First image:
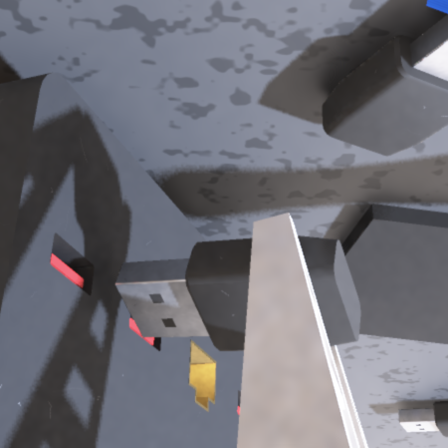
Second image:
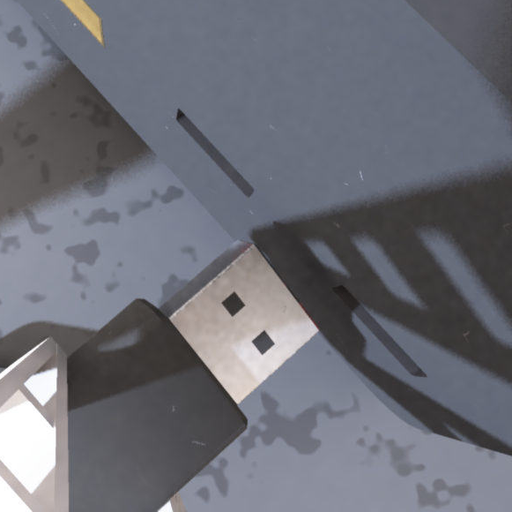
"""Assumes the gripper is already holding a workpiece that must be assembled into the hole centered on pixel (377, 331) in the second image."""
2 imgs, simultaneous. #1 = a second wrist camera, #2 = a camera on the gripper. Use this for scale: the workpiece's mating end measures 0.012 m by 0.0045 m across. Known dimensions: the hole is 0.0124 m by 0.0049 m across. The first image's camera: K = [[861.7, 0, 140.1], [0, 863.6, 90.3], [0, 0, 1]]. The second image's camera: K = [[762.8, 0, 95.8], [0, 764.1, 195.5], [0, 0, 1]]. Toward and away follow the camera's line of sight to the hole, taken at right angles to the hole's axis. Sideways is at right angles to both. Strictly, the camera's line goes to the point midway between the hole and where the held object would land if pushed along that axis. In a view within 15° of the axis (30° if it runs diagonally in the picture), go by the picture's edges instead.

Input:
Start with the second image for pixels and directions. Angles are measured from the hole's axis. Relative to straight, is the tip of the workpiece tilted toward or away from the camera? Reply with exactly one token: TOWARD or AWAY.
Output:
AWAY
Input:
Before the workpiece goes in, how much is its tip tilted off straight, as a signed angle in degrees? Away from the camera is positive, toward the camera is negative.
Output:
+3°
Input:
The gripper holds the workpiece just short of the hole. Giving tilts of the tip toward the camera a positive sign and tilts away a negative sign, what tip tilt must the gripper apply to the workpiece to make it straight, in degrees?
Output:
+3°
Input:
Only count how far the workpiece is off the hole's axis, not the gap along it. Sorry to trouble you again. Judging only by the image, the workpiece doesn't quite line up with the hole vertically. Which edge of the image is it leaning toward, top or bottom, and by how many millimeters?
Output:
Top, 10.2 mm
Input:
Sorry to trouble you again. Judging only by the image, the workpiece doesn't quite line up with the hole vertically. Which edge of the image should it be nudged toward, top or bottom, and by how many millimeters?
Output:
Bottom, 10.2 mm
